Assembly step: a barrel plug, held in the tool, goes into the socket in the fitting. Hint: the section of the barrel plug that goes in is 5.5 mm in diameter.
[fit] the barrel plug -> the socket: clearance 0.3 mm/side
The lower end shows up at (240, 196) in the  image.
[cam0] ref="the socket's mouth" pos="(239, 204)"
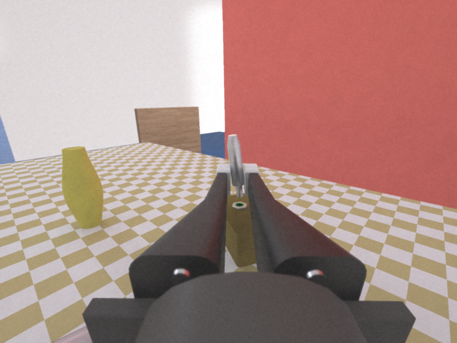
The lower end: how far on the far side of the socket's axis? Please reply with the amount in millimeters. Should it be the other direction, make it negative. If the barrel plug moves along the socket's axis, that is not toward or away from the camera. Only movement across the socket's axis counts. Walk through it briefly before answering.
Lower end at (240, 196), socket at (239, 204)
Gap along the axis ≈ 7.3 mm
Pushed straight in, it lands at (240, 205)
Its miss has a component of 0.3 px toward the camera
Scale that way ≈ 0.56 px/mm
Offset = 0.3 / 0.56 = 0.5 mm
Answer: -0.5
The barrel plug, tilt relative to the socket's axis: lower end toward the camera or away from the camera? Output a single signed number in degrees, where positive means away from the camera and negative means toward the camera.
1
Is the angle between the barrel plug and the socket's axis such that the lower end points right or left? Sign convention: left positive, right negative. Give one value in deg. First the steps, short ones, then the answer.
Lower end at (240, 196)
30 mm back along its center line: (235, 160)
If it were straight, that would be at (240, 160)
The difference has a component of 4.4 px left
At about 1.32 px/mm, that's 4.4 / 1.32 = 3.3 mm
Its rear end leans asin(3.3 / 30) = 6° that way, so its lower end points right
Answer: -6
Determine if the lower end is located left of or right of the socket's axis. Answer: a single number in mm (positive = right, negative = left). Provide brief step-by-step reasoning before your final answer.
Lower end at (240, 196), socket at (239, 204)
Gap along the axis ≈ 7.3 mm
Pushed straight in, it lands at (240, 205)
Its miss has a component of 0.5 px right
Scale that way ≈ 1.23 px/mm
Offset = 0.5 / 1.23 = 0.4 mm
Answer: 0.4
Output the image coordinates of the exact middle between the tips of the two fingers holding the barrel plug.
(237, 174)
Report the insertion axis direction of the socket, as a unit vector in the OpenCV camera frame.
[0.01, 0.95, 0.31]
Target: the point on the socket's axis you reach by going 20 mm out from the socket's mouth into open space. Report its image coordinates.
(239, 181)
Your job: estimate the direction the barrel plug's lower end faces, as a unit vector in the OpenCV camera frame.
[0.13, 0.94, 0.31]
